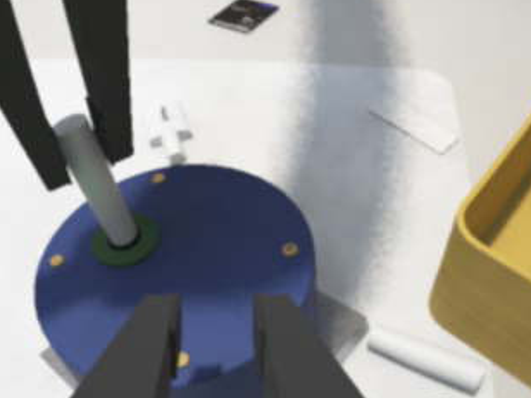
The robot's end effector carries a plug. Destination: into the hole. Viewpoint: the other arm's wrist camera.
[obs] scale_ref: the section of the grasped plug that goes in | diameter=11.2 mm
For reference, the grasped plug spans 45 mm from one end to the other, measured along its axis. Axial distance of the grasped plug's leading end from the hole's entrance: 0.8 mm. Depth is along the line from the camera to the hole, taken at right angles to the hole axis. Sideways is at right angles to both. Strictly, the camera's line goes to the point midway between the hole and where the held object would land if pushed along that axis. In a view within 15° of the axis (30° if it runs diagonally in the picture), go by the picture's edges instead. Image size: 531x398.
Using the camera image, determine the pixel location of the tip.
[124, 235]
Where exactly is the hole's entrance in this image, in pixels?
[124, 237]
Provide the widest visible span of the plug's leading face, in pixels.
28
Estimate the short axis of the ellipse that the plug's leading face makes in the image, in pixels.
17
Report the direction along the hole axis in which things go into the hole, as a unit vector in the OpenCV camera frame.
[0.15, 0.75, 0.65]
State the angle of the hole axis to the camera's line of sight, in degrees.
45.6
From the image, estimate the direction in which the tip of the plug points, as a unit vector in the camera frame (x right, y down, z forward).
[0.27, 0.78, 0.57]
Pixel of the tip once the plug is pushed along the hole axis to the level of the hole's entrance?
[124, 237]
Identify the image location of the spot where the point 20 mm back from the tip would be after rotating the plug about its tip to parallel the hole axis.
[107, 192]
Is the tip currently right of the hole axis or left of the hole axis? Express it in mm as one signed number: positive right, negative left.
0
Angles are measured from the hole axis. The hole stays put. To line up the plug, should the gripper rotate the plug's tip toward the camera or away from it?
Rotate the tip 7.0° away from the camera.
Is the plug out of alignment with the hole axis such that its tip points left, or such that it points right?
Right
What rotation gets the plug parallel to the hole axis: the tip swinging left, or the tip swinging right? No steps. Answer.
Left
